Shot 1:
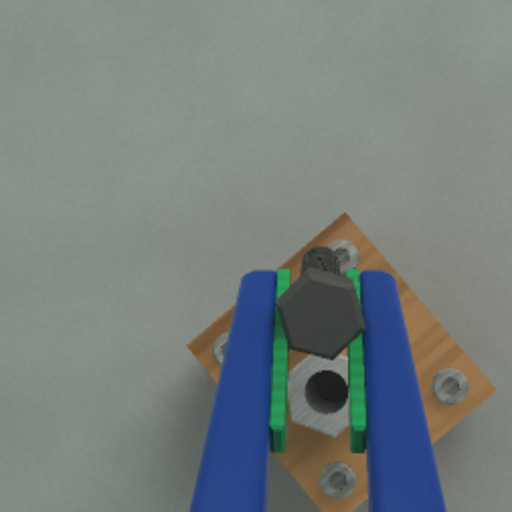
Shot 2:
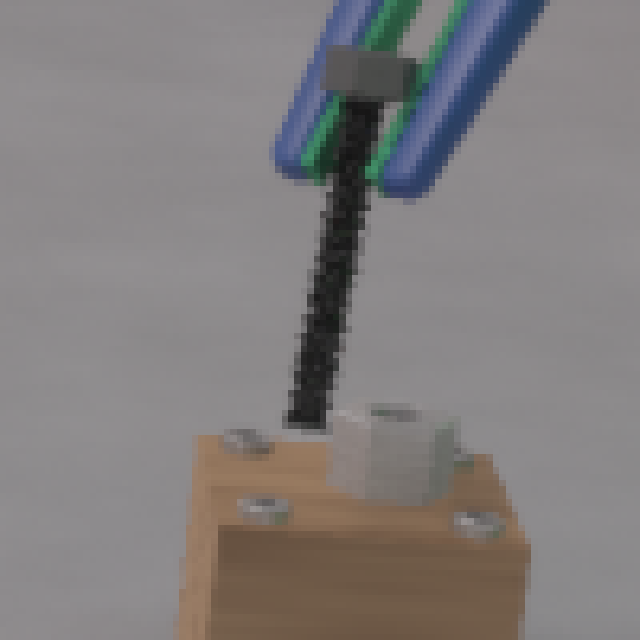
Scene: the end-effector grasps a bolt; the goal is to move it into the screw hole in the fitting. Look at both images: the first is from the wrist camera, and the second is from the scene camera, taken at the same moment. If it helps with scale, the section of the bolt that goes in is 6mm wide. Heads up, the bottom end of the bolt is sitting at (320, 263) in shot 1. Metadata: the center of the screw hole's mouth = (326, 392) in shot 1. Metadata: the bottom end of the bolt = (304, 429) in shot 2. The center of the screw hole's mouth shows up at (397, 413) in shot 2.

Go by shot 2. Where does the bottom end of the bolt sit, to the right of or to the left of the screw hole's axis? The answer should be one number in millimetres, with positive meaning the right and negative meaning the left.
-10.2
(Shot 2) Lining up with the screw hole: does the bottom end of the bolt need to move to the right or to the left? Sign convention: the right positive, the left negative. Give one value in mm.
10.2
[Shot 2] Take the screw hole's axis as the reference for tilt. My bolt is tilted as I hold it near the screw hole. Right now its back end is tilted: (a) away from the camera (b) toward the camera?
a
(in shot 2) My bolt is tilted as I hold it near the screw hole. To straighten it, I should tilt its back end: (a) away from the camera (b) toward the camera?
b
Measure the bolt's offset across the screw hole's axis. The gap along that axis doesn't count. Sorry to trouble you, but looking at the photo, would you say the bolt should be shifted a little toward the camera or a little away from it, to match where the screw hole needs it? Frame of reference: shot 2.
away
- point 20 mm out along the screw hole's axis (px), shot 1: (320, 401)
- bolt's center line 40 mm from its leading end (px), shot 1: (321, 313)
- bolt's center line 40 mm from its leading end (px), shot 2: (371, 74)
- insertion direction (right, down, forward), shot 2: [-0.07, 0.93, 0.35]
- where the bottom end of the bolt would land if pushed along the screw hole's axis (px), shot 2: (303, 443)
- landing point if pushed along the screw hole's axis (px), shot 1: (321, 264)
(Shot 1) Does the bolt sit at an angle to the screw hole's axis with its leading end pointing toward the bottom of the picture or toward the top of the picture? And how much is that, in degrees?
up, 12.3°
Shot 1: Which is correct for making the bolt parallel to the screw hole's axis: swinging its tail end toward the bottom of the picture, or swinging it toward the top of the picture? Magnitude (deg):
up, 12.3°
